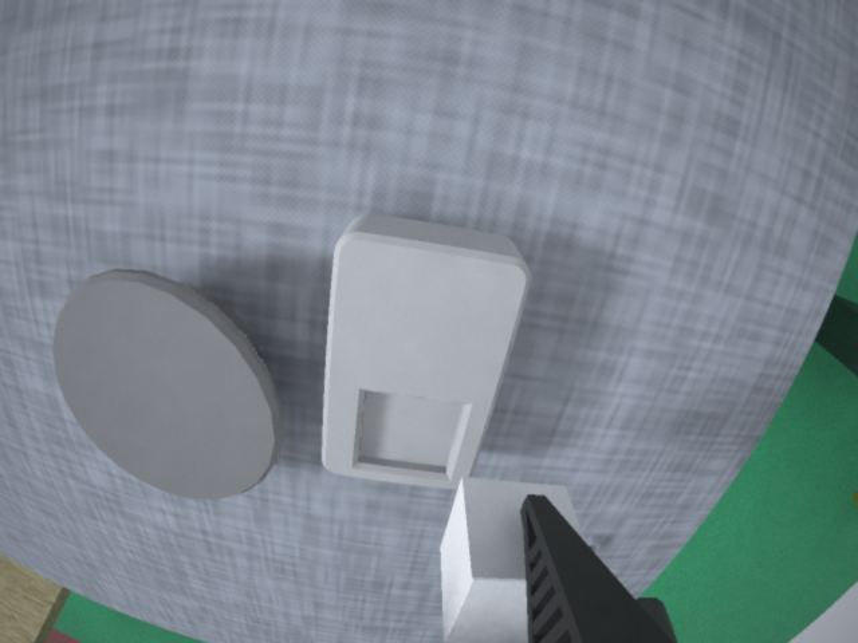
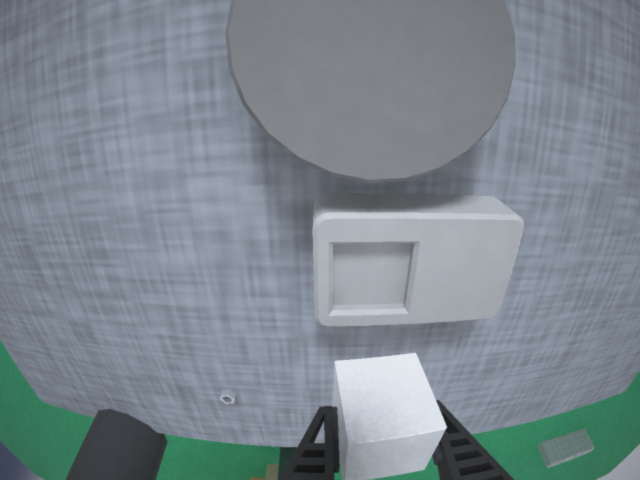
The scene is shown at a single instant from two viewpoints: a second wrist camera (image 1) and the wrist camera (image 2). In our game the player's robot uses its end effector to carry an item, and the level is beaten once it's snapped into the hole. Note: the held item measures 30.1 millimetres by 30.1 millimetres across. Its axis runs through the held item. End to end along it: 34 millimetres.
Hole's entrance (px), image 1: (408, 438)
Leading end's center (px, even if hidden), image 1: (500, 518)
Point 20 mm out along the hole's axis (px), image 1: (405, 482)
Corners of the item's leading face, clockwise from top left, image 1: (462, 476), (562, 485), (531, 551), (442, 545)
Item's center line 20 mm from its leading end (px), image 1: (510, 570)
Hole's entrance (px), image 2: (372, 281)
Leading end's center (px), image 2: (372, 382)
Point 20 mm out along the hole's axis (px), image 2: (379, 311)
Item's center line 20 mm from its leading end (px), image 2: (382, 424)
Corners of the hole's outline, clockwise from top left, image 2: (333, 246), (415, 245), (405, 310), (332, 312)
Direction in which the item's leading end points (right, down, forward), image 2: [-0.09, -0.45, 0.89]
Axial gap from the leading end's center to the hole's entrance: 29.5 mm
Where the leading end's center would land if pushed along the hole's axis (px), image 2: (364, 333)
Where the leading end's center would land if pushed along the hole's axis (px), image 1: (490, 451)
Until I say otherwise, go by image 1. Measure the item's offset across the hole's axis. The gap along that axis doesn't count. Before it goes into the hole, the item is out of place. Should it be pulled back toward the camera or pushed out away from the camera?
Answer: Pulled back
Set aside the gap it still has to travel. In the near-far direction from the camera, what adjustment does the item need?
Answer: Move it nearer the camera.
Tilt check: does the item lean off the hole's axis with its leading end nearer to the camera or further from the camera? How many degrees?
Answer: 5° further
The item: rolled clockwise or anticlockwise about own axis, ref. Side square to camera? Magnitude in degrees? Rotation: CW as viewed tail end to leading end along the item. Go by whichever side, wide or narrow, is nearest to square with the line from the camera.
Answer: 22° clockwise
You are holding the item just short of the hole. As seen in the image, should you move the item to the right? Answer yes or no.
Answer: No
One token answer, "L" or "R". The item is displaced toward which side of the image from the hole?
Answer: R
